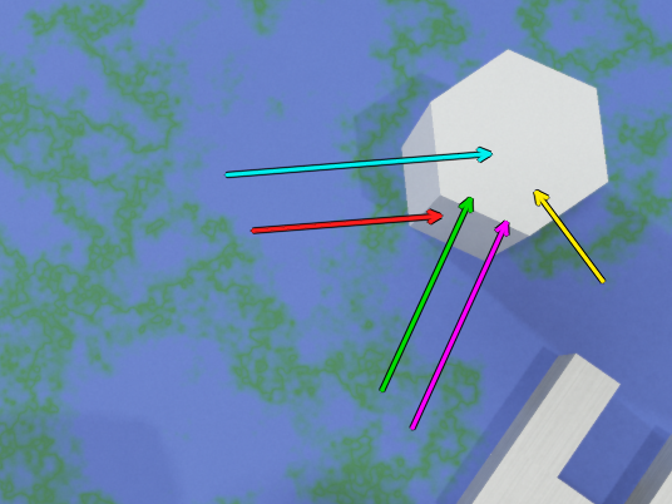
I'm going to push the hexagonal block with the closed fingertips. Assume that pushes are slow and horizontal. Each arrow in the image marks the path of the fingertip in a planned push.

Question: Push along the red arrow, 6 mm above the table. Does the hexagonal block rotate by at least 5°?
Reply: Yes.
